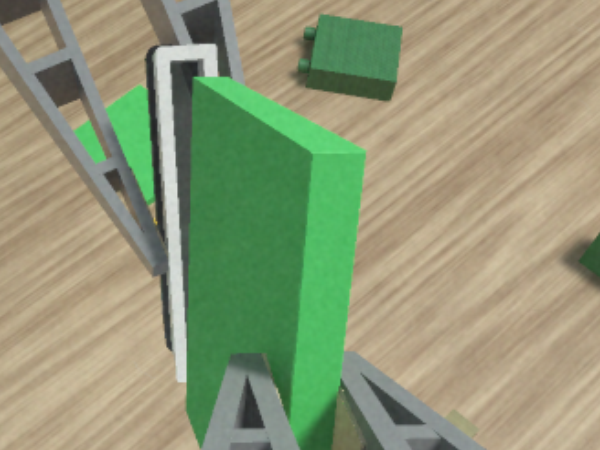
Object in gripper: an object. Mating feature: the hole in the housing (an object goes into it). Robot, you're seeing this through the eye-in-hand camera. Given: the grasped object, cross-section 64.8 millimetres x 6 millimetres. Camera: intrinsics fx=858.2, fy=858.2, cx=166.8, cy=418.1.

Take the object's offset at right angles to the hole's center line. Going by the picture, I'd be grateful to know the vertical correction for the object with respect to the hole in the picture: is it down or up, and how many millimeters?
Up, 3 mm
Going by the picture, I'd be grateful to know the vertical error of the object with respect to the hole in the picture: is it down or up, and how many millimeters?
Down, 3 mm
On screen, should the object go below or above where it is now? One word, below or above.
above
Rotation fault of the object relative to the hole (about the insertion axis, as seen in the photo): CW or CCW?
CW
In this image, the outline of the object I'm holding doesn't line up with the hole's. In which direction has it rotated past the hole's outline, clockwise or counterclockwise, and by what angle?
Clockwise, 3.6°.
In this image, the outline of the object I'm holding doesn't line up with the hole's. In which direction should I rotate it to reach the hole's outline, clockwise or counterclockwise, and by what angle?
Counterclockwise, 3.6°.
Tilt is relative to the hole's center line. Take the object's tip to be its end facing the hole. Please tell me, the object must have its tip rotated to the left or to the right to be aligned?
To the right.
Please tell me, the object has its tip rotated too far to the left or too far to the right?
Too far to the left.
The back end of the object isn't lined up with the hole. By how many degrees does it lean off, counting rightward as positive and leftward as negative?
+6.5°
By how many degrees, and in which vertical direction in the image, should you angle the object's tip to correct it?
6.4° down
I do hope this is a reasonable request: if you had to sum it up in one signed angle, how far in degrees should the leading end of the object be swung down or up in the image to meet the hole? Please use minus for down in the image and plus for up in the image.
-6.4°
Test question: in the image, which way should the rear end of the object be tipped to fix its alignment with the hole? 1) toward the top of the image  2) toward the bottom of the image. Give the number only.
1
